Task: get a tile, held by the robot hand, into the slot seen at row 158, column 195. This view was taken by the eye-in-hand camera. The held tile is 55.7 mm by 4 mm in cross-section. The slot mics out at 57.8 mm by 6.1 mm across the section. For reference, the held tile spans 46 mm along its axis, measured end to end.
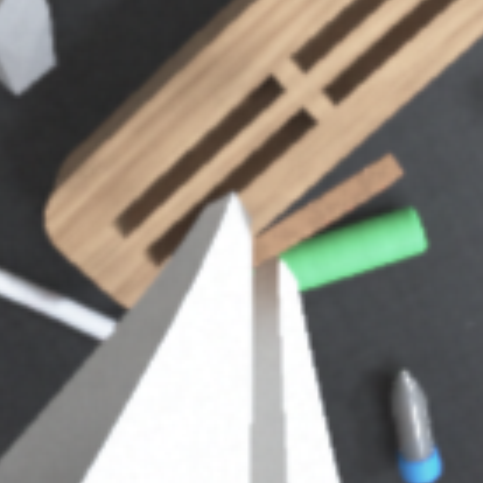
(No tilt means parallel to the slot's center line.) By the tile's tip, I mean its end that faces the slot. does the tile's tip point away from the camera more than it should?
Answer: yes
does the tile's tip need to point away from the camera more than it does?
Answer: no
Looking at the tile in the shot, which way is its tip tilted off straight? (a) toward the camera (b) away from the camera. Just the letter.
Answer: b
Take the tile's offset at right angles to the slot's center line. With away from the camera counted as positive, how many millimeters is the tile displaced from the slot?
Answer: 6.1 mm
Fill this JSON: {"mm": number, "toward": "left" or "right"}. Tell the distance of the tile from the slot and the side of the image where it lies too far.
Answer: {"mm": 15.5, "toward": "right"}
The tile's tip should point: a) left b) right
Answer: a
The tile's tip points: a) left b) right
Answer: b
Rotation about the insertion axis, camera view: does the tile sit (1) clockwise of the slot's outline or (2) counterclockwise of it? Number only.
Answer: 1
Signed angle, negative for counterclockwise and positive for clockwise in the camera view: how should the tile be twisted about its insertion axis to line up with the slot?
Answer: -11°
